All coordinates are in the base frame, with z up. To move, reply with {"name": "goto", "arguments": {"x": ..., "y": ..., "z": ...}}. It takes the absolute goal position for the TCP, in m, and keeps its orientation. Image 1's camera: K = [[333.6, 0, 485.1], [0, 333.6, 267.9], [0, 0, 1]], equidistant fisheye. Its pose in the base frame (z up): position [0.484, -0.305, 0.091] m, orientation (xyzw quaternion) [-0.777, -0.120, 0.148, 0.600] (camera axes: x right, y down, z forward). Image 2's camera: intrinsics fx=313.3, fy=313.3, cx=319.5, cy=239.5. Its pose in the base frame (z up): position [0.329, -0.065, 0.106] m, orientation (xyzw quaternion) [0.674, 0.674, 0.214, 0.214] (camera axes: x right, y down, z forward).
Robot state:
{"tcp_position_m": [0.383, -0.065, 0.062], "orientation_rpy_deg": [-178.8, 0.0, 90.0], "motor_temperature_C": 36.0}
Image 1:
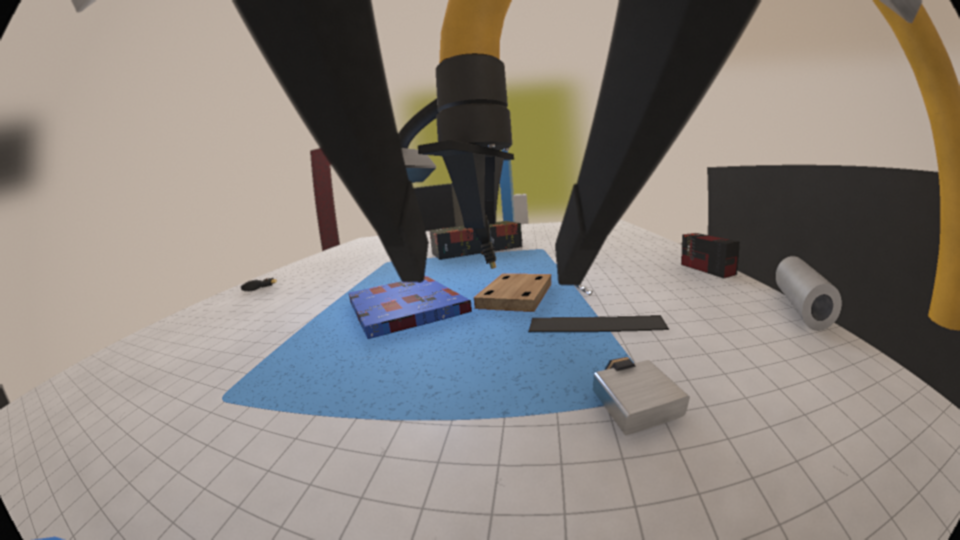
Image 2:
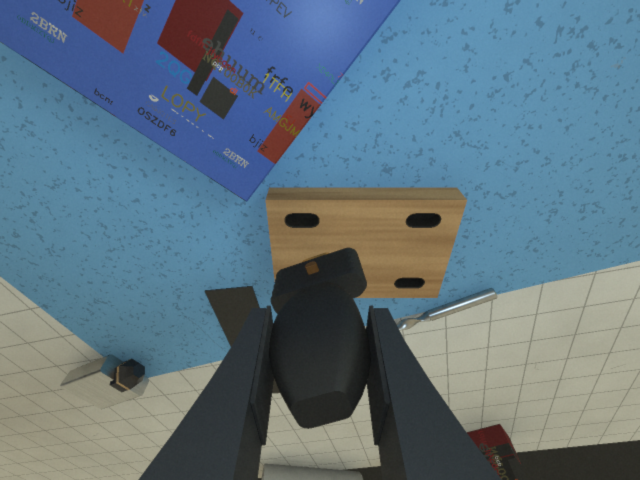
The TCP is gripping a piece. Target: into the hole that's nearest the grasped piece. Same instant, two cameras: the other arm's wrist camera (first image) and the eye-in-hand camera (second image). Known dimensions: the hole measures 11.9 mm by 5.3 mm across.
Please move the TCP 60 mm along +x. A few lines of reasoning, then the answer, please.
Now at [0.383, -0.065, 0.062]
Move by [0.060, 0.000, 0.000]
x: 0.383 + 0.060 = 0.443
y: -0.065 + 0.000 = -0.065
z: 0.062 + 0.000 = 0.062
Answer: {"name": "goto", "arguments": {"x": 0.443, "y": -0.065, "z": 0.062}}

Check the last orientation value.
[-178.8, 0.0, 90.0]
